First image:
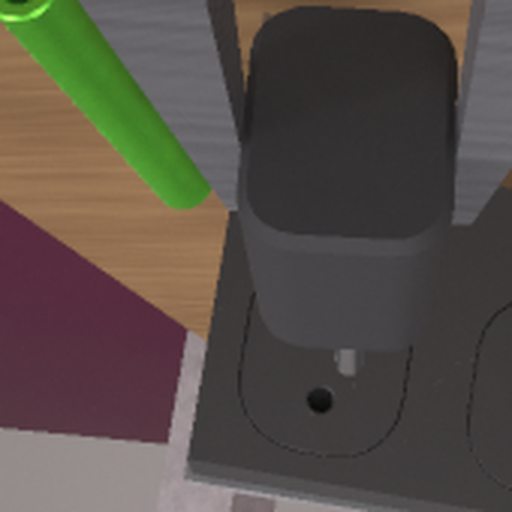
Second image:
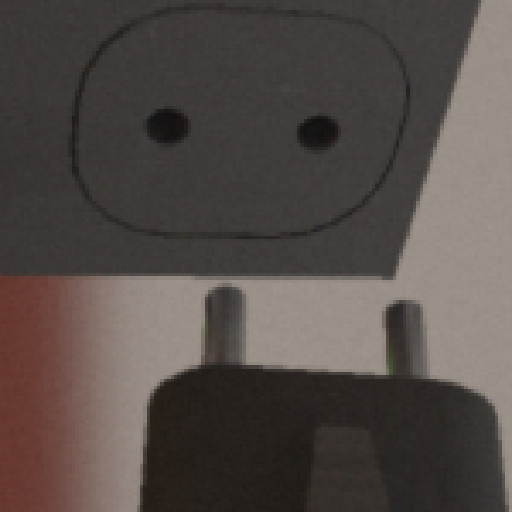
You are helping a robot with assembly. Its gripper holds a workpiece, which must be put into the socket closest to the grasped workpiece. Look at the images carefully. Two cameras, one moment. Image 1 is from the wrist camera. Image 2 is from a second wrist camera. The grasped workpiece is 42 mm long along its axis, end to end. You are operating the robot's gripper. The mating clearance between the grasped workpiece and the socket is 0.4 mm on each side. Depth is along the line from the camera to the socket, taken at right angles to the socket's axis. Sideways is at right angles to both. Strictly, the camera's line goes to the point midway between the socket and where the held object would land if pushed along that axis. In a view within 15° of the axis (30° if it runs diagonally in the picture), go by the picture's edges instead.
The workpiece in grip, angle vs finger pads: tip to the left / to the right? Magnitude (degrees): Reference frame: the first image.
0 degrees

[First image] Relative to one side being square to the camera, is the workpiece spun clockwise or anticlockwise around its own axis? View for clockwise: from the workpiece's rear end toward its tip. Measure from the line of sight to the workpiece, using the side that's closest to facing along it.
Clockwise

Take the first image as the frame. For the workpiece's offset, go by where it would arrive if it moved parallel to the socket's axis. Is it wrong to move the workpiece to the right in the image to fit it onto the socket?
Yes

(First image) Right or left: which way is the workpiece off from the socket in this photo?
It's off to the right.

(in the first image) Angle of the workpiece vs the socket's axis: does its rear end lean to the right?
No

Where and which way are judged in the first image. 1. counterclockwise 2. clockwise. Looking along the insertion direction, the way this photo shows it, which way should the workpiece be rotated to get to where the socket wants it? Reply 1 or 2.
2

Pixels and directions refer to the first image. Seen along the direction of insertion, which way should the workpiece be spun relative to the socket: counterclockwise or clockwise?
It should be spun clockwise.

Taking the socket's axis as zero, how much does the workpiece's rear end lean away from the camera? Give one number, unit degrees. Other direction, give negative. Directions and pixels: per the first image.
+8

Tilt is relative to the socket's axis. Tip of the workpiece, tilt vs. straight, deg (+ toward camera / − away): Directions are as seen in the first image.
8°
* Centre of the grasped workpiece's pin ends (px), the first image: (352, 310)
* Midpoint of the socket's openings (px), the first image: (328, 352)
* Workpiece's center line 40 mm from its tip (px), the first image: (350, 127)
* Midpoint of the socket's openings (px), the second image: (242, 131)
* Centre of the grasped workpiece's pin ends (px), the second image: (316, 302)
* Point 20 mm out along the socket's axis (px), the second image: (275, 233)
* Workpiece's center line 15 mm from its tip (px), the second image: (316, 418)
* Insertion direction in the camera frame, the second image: [-0.22, -0.70, 0.68]
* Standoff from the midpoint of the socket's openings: 32 mm
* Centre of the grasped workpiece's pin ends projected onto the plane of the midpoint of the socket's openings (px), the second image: (256, 128)
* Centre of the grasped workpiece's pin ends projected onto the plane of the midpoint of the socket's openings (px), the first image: (328, 361)

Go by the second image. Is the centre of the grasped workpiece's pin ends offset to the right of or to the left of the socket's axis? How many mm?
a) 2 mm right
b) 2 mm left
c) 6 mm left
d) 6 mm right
a

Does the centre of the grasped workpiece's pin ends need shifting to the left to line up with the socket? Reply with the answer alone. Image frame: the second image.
Yes
